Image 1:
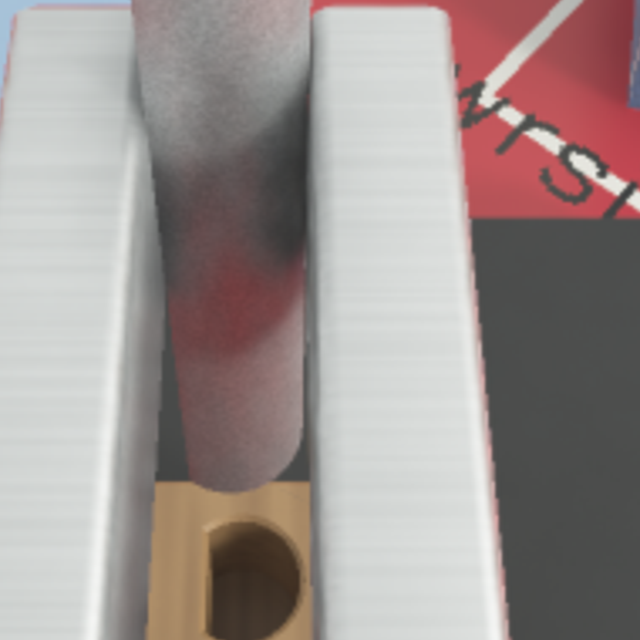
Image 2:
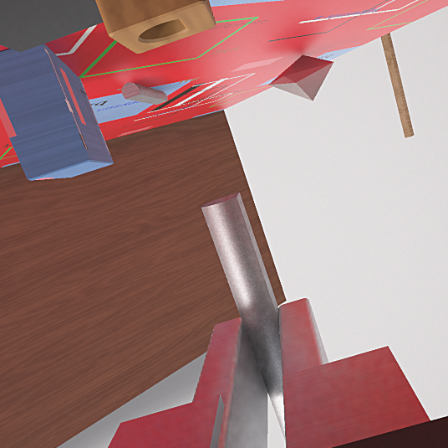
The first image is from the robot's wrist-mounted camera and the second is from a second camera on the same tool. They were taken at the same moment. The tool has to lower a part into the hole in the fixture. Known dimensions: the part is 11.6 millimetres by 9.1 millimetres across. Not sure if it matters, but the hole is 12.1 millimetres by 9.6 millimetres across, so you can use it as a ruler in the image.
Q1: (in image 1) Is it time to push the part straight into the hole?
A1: Yes. It's lined up and straight, so guide it straight in.
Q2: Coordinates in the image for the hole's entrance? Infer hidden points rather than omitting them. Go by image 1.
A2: (240, 579)
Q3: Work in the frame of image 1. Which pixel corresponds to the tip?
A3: (232, 423)
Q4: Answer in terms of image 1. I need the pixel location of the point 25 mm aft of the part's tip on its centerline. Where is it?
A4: (222, 273)
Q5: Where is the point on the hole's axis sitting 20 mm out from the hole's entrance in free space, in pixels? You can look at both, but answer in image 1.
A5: (236, 504)
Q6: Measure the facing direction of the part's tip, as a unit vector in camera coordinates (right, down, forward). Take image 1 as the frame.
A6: [0.00, 0.66, 0.75]
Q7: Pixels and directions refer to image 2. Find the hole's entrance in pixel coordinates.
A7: (167, 31)
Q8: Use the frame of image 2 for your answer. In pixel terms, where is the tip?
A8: (224, 198)
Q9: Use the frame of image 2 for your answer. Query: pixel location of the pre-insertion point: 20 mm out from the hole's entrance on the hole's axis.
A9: (199, 123)
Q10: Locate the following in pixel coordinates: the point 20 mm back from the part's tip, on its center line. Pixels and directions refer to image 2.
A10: (251, 277)
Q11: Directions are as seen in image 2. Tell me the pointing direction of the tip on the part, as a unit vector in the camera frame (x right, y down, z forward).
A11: [-0.31, -0.92, -0.23]
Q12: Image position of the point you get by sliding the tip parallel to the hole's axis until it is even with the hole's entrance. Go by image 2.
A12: (167, 31)
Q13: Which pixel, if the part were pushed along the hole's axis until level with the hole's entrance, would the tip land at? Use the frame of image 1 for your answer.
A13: (241, 579)
